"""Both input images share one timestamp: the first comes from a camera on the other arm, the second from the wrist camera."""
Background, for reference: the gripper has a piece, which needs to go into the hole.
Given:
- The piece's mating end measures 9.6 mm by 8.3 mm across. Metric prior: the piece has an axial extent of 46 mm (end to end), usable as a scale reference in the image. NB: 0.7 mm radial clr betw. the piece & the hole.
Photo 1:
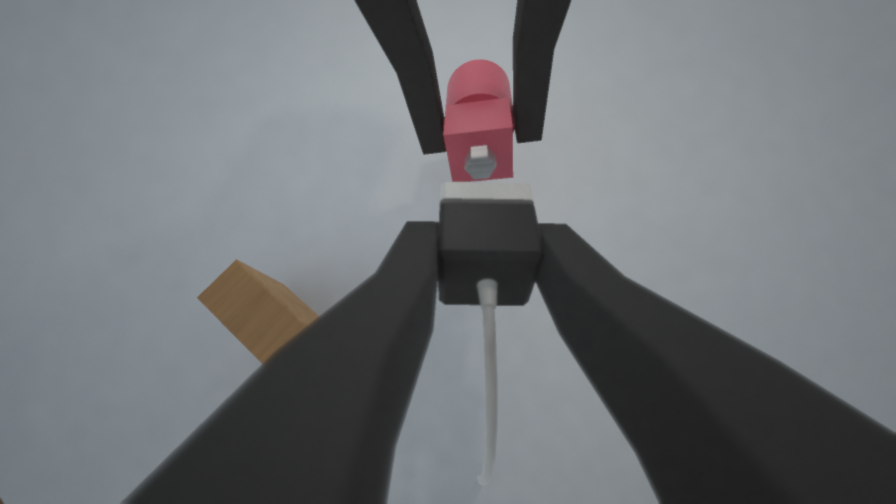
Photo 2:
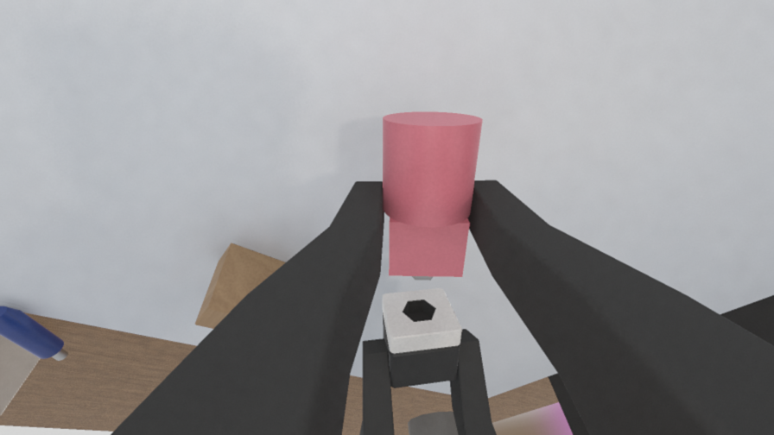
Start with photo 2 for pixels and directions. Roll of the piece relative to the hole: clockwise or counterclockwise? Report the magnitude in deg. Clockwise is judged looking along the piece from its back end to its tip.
9° clockwise
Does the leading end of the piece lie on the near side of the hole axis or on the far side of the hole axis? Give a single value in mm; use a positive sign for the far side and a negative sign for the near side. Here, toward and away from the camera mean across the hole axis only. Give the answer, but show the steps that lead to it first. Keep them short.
Photo 2: tip at (421, 272), hole at (419, 310)
Photo 1: tip at (480, 168), hole at (482, 212)
Let g be the gap along the axis, d the offset away from photo 2's camera, and s the offset to the right in photo 2
s ≈ 0.4 mm
In photo 2 it looks 11.2 mm out along the axis: 0.75 g + 0.66 d = 11.2
In photo 1 it looks 13.0 mm out along the axis: 0.7 g - 0.71 d + 0.09 s = 13.0
Solving: g = 16.6 mm, d = -1.9 mm
=> -1.9
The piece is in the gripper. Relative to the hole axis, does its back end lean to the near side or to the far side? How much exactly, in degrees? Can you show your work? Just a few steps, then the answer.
Tip at (421, 272)
30 mm back along its center line: (427, 179)
If it were straight, that would be at (425, 178)
The difference has a component of 0.4 px to the near side
At about 1.16 px/mm, that's 0.4 / 1.16 = 0.3 mm
Its back end leans asin(0.3 / 30) = 1° that way, so its tip points to the far side
=> 1° to the near side
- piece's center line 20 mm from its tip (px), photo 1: (479, 130)
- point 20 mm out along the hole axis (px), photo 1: (479, 166)
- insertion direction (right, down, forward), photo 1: [-0.02, 0.77, -0.63]
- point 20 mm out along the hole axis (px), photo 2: (420, 259)
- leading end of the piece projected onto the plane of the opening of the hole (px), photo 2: (420, 314)
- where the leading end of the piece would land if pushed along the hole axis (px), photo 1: (482, 207)
